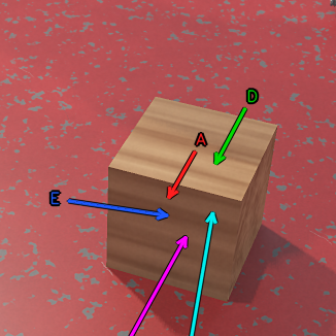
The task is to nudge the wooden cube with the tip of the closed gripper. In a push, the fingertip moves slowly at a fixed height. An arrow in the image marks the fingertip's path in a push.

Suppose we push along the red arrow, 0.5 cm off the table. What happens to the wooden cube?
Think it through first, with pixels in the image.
The push goes from (194, 152) to (169, 196).
In the image, it goes mostly down.
The center of mass is at (190, 197). Projected to the push's height, it's at (187, 233).
The push's line passes left of the center of mass.
Pushing down, left of the center of mass, turns it counterclockwise.
Answer: It slides, and turns counterclockwise by about 35° (seen from above).
